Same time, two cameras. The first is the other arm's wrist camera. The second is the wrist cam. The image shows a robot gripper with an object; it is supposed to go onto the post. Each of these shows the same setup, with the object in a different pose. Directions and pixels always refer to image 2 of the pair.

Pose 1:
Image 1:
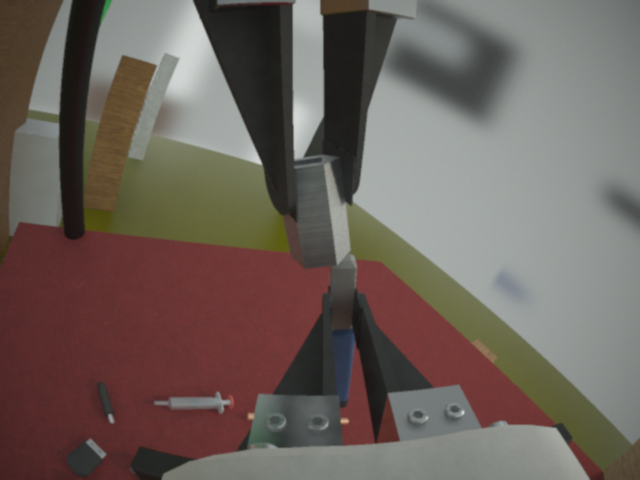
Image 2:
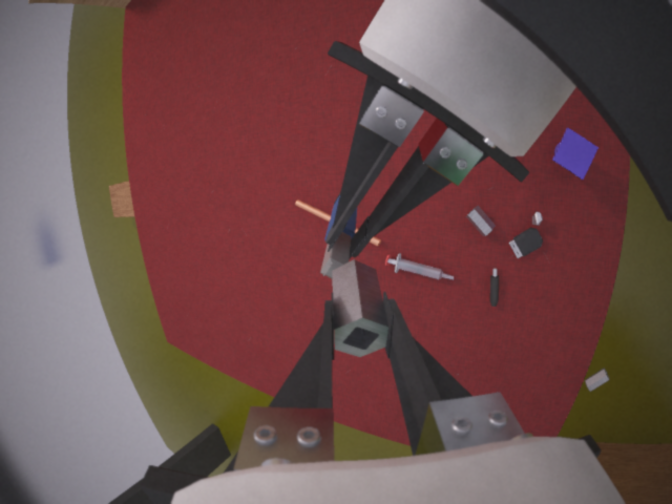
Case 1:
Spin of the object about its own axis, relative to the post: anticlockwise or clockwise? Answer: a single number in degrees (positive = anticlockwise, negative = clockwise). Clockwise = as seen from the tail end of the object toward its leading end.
0

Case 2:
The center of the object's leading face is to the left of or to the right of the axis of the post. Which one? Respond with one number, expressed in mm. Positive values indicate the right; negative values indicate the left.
9.1
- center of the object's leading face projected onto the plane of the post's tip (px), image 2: [354, 275]
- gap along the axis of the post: 2.8 mm

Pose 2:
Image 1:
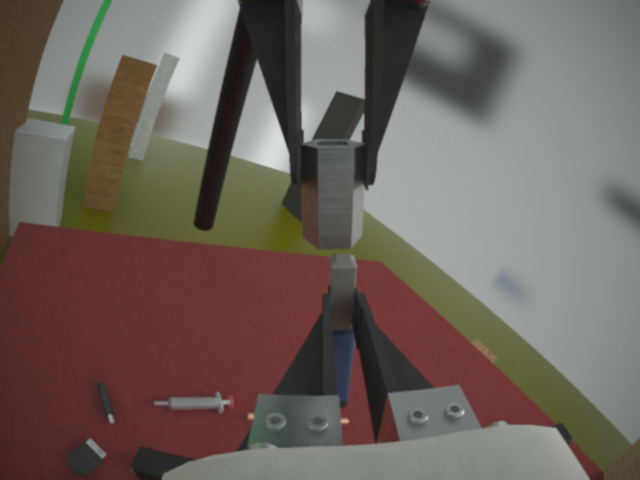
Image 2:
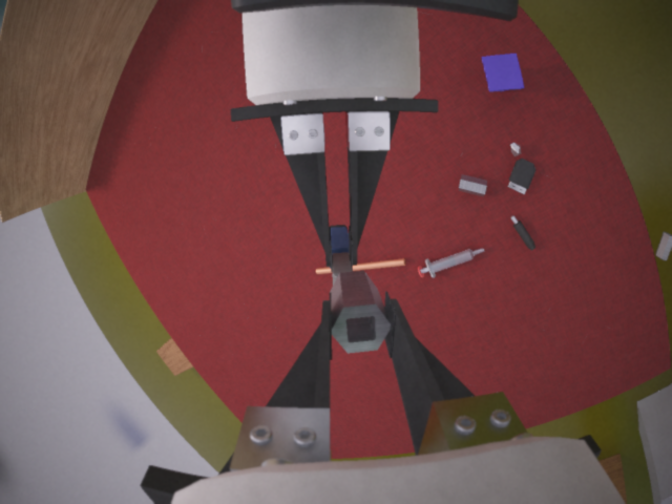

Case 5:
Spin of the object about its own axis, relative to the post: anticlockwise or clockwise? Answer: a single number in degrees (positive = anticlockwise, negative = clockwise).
3

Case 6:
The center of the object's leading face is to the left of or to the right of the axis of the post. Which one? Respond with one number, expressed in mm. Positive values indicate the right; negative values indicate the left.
4.2
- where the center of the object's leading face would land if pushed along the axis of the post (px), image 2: [352, 283]
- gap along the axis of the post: 8.3 mm
